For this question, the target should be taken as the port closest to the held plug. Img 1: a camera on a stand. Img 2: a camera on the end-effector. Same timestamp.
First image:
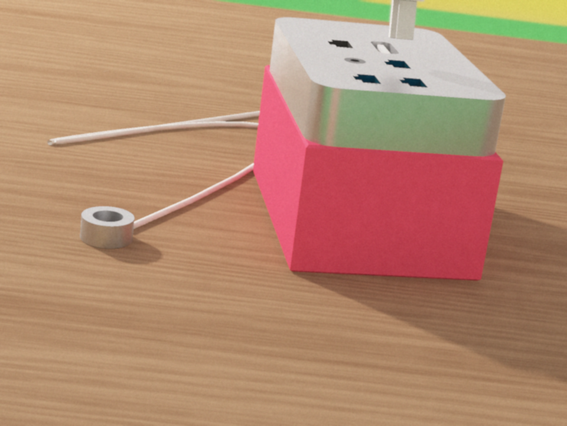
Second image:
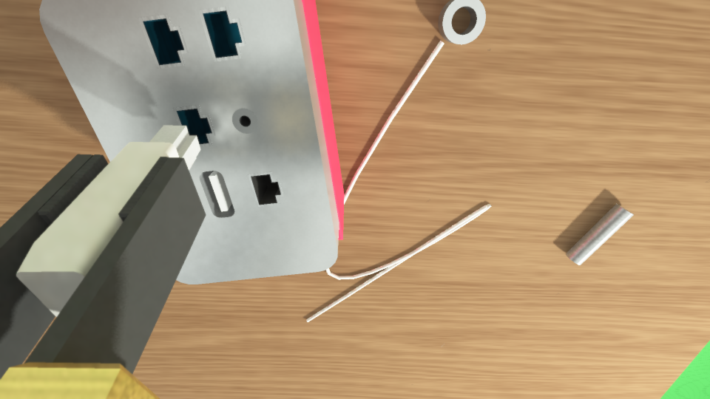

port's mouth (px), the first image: (399,64)
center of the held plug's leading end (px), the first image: (403,39)
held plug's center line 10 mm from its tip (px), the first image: (405,13)
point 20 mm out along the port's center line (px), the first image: (406,14)
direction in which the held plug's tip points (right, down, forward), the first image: [-0.08, 0.98, 0.17]
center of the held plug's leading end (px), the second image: (180,141)
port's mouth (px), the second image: (193,127)
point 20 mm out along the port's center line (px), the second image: (164,147)
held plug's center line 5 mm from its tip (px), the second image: (175,150)
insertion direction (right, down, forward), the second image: [-0.02, -0.48, 0.88]
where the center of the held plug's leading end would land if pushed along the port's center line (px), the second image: (193,132)
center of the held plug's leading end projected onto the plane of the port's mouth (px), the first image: (399,63)

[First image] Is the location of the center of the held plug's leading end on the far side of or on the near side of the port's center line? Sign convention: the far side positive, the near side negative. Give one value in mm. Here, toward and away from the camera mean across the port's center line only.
1.9

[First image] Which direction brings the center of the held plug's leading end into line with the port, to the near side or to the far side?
near side

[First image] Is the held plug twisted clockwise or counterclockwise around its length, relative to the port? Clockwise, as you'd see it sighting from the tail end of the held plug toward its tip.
clockwise

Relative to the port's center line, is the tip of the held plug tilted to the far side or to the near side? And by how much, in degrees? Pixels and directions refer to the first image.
11 degrees to the near side

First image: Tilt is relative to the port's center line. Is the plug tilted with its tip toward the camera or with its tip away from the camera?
It's tilted 11° with its tip toward the camera.
